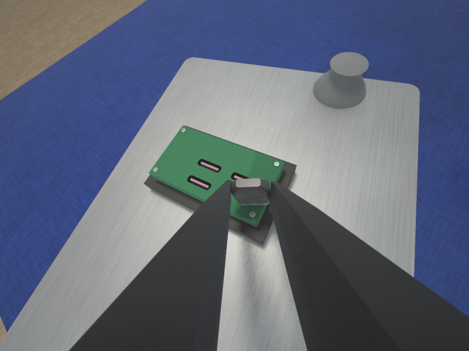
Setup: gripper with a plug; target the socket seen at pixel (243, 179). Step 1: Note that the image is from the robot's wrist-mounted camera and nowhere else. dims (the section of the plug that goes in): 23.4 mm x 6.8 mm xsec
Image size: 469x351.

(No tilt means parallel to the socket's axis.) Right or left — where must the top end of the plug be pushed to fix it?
It must be pushed to the right.
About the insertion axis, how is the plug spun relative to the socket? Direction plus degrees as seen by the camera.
CCW 25°
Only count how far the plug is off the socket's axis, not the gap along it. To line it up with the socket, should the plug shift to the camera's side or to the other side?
the other side
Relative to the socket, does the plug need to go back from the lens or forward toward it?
Back from the lens, 22.0 mm.
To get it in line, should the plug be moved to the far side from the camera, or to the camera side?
To the far side from the camera, 22.0 mm.
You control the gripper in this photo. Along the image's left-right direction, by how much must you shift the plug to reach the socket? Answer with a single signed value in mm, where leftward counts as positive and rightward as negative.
+5.2 mm
